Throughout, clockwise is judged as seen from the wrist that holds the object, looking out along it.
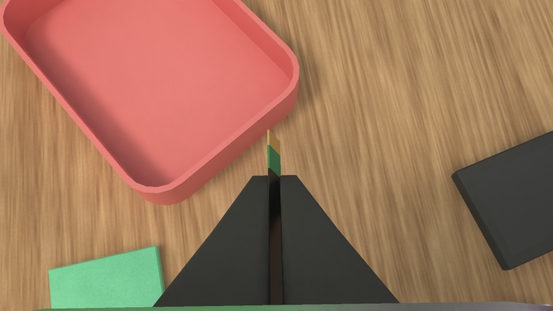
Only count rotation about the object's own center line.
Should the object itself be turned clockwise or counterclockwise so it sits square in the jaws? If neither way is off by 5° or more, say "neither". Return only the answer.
clockwise
